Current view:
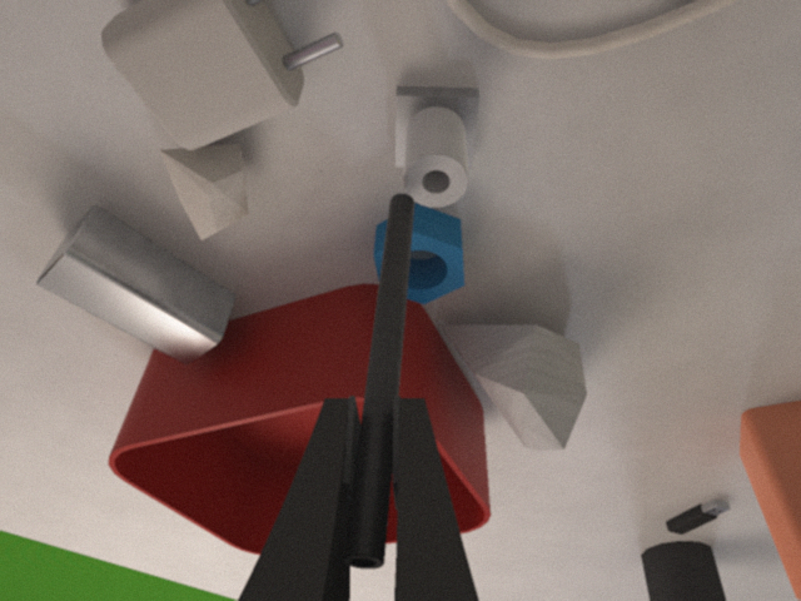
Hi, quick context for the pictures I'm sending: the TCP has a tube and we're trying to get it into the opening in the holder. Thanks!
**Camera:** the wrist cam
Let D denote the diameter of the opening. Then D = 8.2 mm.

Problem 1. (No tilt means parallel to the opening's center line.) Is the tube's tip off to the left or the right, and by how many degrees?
The right, 2°
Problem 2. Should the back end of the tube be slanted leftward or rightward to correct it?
It should be slanted rightward.
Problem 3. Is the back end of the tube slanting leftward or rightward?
It slants leftward.
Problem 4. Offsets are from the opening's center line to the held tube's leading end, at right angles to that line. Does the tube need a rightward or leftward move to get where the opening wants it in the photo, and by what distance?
Rightward, 9.6 mm
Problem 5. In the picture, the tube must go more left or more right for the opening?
More right
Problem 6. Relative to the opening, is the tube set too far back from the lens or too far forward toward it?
Too far back from the lens, 4.8 mm.
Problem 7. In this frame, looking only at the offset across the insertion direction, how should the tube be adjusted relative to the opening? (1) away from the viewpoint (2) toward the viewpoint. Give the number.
2
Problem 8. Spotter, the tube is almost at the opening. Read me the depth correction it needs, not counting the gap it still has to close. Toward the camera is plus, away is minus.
+4.8 mm
